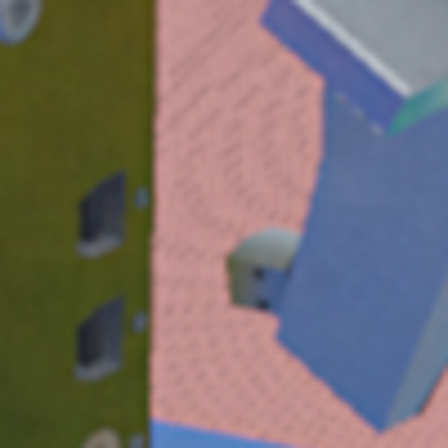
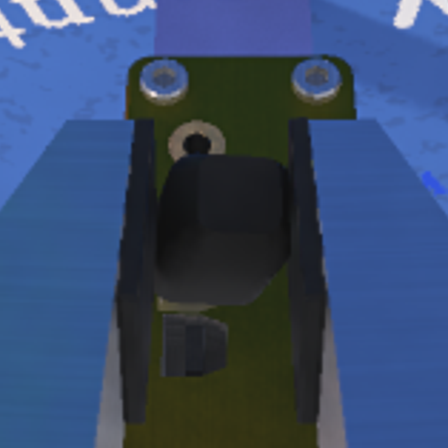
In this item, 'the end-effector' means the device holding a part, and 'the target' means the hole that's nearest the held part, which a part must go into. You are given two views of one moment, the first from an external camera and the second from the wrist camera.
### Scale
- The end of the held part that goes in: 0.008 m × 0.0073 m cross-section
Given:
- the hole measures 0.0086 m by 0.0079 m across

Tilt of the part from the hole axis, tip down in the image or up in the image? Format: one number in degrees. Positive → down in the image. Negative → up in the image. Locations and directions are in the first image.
5

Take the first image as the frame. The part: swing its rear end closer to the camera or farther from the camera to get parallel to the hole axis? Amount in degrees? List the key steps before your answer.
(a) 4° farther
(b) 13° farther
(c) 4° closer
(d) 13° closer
Tip at (249, 271)
10 mm back along its center line: (314, 285)
If it were straight, that would be at (324, 298)
The difference has a component of 11.4 px closer to the camera
At about 5.11 px/mm, that's 11.4 / 5.11 = 2.2 mm
Its rear end leans asin(2.2 / 10) = 13° that way, so its tip points farther from the camera
Answer: b
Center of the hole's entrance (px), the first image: (101, 216)
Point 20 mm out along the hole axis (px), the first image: (246, 268)
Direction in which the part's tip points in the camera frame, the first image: [-0.64, -0.05, 0.77]
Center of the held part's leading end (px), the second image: (191, 278)
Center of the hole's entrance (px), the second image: (194, 345)
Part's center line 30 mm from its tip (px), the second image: (233, 205)
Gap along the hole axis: 20.4 mm
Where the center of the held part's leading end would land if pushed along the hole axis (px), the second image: (194, 343)
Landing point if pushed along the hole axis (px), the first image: (101, 218)

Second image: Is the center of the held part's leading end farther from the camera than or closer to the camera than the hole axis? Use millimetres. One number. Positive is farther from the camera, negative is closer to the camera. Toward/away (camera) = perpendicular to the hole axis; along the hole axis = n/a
0.2
